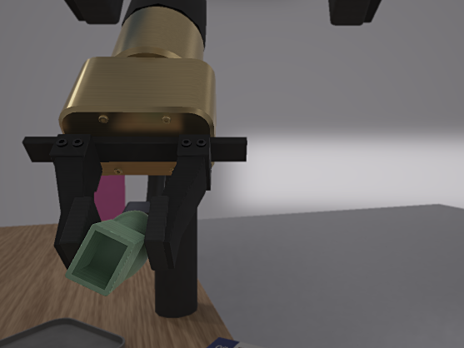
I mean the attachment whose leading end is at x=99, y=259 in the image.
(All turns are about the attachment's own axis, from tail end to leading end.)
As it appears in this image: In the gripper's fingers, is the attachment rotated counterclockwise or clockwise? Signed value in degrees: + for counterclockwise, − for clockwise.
-27
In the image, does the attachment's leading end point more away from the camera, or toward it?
Toward
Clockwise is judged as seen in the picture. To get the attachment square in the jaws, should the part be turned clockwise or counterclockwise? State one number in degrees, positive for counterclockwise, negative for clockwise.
+27
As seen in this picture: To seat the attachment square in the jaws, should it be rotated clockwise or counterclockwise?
Counterclockwise
